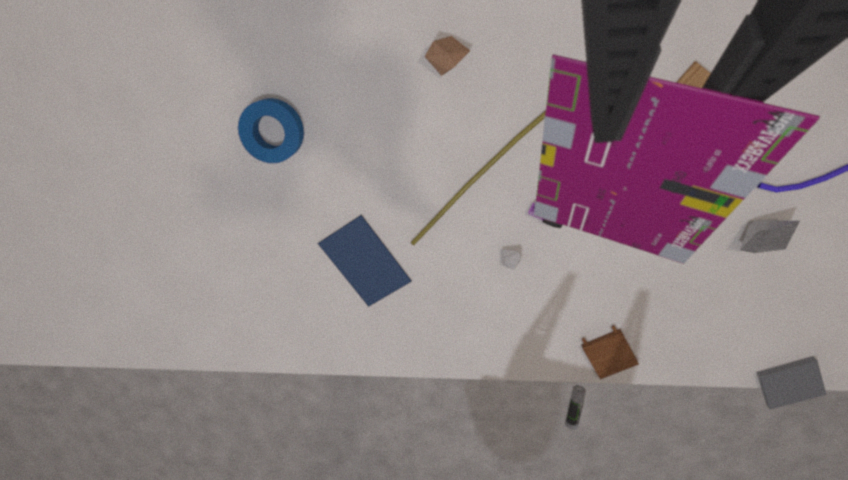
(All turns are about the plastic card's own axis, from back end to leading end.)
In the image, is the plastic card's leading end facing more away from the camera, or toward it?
away

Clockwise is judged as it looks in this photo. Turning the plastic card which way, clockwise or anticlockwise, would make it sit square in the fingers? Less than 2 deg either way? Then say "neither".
anticlockwise

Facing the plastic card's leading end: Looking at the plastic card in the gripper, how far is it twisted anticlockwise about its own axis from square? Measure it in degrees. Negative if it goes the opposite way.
24

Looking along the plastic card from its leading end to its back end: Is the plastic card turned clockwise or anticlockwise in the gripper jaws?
anticlockwise
